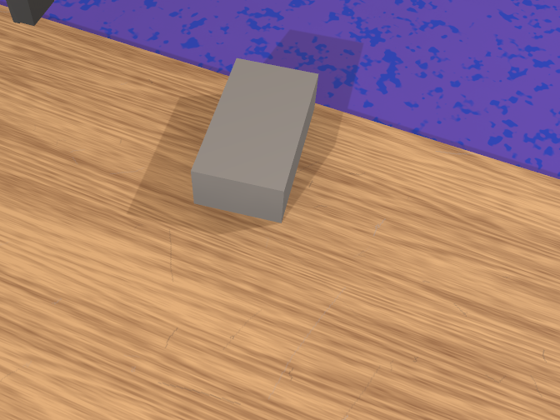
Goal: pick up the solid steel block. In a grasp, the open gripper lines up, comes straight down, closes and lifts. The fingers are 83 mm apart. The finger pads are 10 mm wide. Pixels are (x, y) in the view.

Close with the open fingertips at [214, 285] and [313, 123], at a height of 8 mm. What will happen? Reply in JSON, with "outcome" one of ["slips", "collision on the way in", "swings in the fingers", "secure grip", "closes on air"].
{"outcome": "collision on the way in"}
